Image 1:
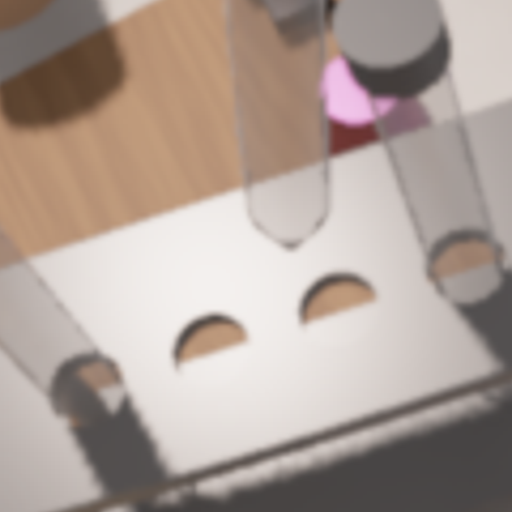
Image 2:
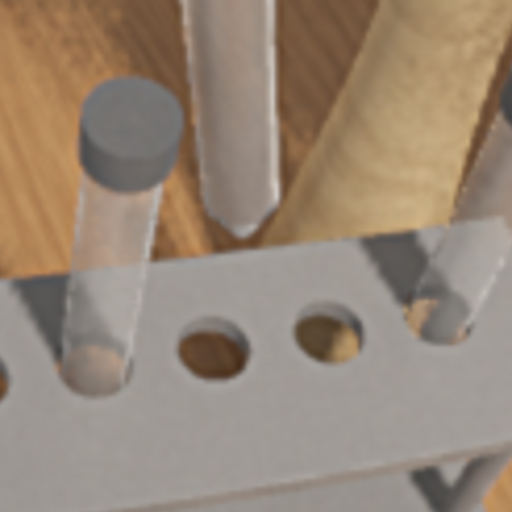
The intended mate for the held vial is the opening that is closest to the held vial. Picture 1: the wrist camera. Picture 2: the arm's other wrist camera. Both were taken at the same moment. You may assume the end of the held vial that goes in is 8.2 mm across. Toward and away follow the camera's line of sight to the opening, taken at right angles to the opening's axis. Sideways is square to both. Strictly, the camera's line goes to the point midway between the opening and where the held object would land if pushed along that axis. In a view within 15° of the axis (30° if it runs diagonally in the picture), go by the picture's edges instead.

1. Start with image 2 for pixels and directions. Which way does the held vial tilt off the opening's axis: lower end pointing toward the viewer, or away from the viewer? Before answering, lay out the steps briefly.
If it were straight, the held vial would be seen about 35° from end-on
It's seen about 30° from end-on
Its top leans 35 - 30 = 5° toward the viewer, so its lower end points away from the viewer
=> Away
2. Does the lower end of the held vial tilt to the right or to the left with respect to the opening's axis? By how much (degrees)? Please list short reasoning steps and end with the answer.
Lower end at (243, 229)
30 mm back along its center line: (231, 72)
If it were straight, that would be at (290, 60)
The difference has a component of 52.4 px to the left
At about 10.28 px/mm, that's 52.4 / 10.28 = 5.1 mm
Its top leans asin(5.1 / 30) = 10° that way, so its lower end points to the right
=> Right, 10°
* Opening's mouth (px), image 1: (337, 307)
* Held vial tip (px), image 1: (291, 243)
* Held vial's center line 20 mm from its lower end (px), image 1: (283, 131)
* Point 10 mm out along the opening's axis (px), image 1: (319, 270)
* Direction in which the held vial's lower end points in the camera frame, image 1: [0.00, 0.62, 0.79]
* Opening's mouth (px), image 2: (213, 348)
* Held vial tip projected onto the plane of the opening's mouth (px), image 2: (215, 327)
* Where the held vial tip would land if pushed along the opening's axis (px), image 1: (336, 332)
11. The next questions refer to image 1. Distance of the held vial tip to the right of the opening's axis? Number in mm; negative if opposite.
-1.4
